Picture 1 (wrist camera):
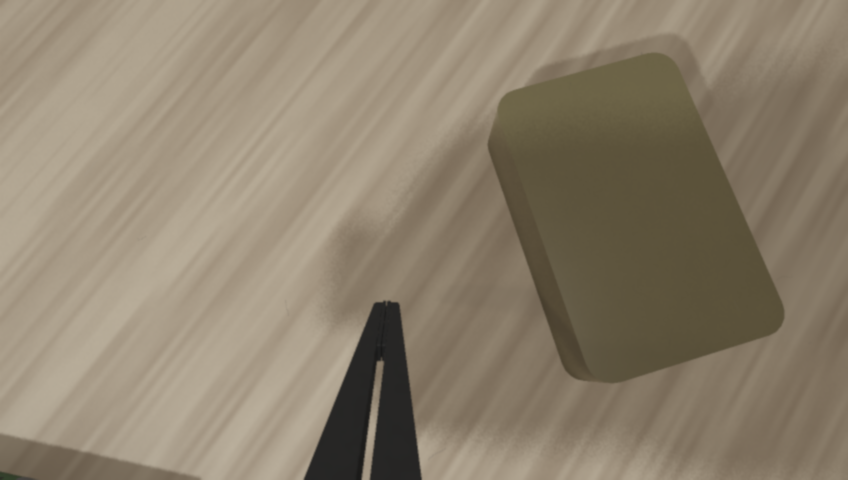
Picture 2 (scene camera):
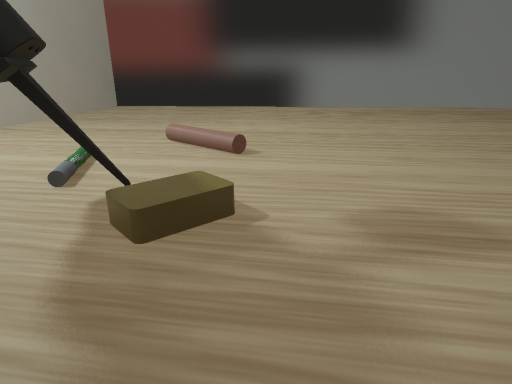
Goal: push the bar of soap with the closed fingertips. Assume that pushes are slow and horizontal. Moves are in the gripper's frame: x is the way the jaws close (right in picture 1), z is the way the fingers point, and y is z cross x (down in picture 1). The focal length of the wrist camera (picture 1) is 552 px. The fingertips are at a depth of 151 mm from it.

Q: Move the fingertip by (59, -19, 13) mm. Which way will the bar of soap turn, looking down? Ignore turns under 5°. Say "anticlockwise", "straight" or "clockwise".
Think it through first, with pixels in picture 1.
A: The push goes from (387, 307) to (596, 228).
In picture 1, it goes mostly right.
The center of mass is at (619, 218).
The push's line passes through the center of mass.
Pushing right, through the center of mass, slides it with almost no turn.
Answer: straight

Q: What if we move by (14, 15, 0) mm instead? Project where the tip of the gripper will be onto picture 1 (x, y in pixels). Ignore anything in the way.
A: (437, 353)

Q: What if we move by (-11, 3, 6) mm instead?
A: (350, 305)

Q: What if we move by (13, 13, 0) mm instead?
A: (433, 348)

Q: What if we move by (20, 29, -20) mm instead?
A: (463, 443)
